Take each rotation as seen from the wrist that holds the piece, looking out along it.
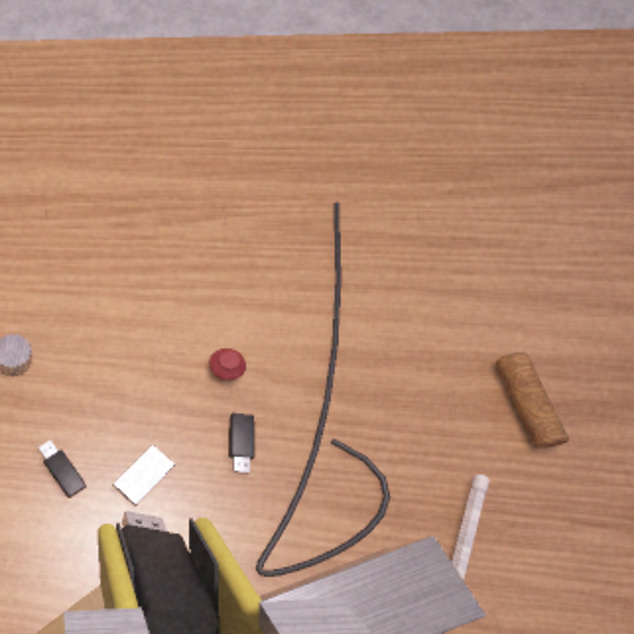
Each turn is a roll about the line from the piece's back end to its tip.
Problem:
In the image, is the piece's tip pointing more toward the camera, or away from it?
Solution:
Away

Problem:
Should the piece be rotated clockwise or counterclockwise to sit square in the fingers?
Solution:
Counterclockwise

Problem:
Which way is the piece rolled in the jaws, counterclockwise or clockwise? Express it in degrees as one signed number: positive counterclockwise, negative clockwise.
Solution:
-16
